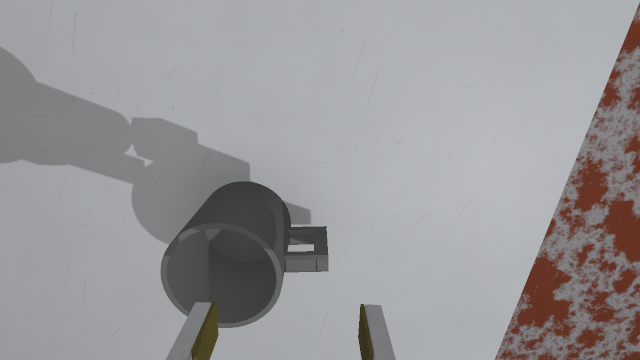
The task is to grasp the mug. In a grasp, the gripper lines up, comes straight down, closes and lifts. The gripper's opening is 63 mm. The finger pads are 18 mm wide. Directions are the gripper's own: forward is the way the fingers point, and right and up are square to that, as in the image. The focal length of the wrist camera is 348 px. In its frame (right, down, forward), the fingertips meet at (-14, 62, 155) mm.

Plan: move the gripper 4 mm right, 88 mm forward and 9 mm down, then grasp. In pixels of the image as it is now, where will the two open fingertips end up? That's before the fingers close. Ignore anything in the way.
(258, 242) and (349, 243)

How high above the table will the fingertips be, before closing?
36 mm

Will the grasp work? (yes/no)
yes

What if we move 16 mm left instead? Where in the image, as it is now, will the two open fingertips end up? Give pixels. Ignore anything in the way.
(180, 317) and (322, 319)

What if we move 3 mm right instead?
(223, 318) and (364, 320)

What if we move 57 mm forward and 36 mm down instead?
(245, 304) and (345, 305)
